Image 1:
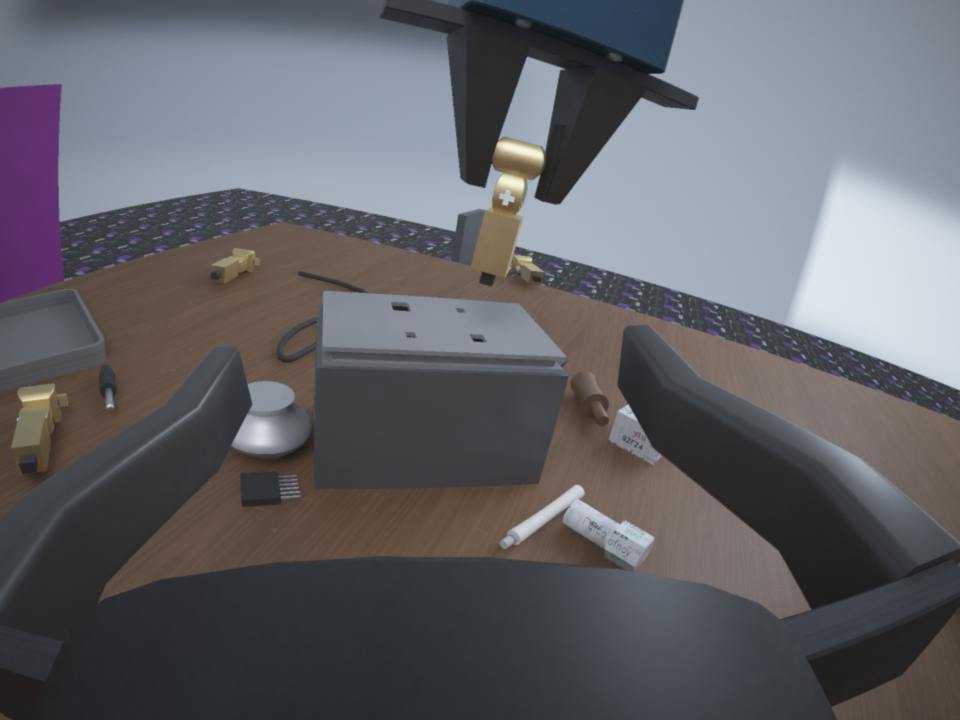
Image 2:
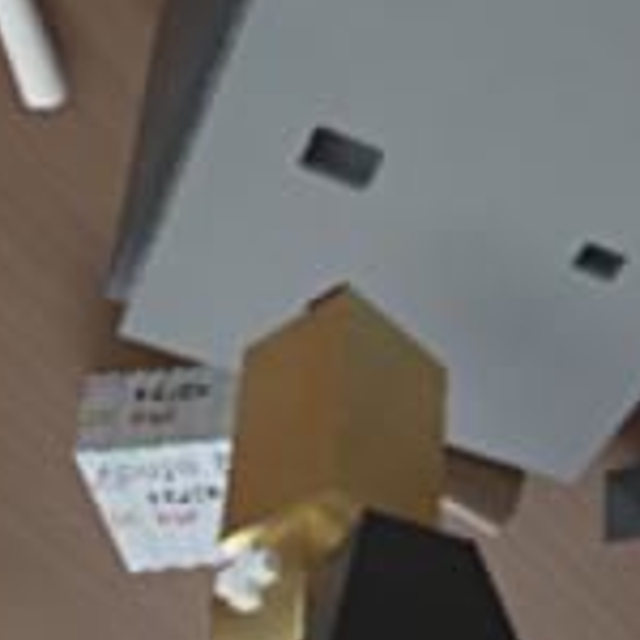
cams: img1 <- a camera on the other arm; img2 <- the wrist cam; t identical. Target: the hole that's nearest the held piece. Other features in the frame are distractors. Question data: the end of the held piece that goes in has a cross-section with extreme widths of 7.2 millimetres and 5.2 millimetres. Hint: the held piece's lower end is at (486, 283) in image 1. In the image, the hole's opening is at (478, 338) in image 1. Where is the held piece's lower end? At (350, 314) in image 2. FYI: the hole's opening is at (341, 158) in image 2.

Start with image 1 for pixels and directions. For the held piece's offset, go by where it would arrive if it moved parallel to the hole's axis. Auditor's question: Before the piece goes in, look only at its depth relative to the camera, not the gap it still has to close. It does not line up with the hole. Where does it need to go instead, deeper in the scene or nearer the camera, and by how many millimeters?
Nearer the camera, 2 mm
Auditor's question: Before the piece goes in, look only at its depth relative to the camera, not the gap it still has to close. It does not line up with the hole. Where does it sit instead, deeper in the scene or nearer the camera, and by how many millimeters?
Deeper in the scene, 2 mm
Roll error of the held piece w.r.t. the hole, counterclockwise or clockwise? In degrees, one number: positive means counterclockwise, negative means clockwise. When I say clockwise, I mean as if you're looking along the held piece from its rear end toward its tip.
-25
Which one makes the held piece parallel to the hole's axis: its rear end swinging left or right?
left
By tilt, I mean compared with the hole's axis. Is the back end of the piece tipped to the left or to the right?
right
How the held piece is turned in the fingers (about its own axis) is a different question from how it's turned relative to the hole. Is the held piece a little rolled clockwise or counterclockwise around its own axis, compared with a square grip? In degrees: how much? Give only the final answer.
clockwise, 25 degrees
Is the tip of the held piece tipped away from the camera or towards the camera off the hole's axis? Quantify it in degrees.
towards, 1 degree
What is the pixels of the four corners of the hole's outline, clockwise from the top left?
(469, 334), (482, 334), (487, 342), (473, 341)
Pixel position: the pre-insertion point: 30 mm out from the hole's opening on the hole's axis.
(491, 264)
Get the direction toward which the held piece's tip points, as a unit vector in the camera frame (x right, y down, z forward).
[-0.24, 0.89, 0.39]
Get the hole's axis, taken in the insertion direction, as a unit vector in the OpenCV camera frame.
[-0.17, 0.89, 0.42]
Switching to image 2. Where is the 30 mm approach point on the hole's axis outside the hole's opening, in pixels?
(329, 367)
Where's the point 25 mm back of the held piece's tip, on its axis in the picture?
(331, 531)
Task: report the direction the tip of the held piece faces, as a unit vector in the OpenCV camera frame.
[0.00, -0.85, 0.53]
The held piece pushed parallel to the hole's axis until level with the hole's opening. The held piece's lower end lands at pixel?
(358, 164)
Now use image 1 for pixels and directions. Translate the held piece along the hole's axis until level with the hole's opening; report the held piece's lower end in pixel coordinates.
(476, 336)
